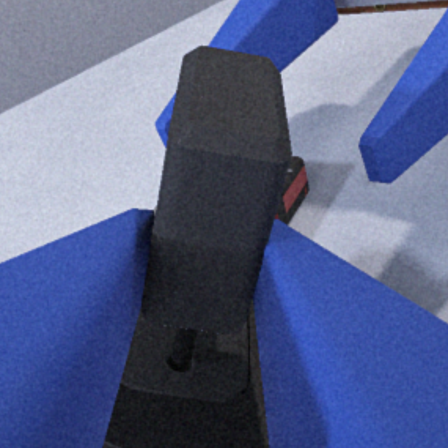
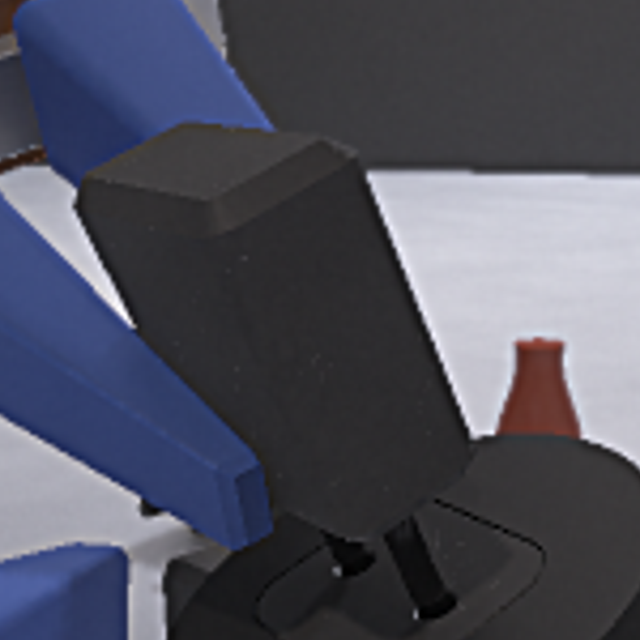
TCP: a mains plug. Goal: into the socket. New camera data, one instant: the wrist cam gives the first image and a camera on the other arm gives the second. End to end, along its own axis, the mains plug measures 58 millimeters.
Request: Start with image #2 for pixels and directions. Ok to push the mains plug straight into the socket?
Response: Yes. It's lined up and straight, so guide it straight in.
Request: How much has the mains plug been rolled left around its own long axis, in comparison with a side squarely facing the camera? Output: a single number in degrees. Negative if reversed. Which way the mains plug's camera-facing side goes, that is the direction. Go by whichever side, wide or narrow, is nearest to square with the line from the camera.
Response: -21.1
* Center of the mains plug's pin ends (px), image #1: [184, 325]
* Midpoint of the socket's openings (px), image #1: [183, 328]
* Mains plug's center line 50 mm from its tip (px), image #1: [226, 126]
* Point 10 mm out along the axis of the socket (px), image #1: [190, 294]
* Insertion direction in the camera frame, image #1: [-0.18, 0.83, 0.52]
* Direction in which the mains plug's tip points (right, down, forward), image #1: [-0.18, 0.83, 0.52]
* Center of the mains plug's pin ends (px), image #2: [389, 576]
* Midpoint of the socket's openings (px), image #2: [394, 583]
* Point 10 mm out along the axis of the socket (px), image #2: [365, 521]
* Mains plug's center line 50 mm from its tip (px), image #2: [226, 223]
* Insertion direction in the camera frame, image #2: [0.32, 0.81, 0.50]
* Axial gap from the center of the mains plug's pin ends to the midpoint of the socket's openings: 1.2 mm
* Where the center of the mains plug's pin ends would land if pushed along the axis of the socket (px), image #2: [393, 584]
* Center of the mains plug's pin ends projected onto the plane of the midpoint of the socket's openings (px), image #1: [183, 329]
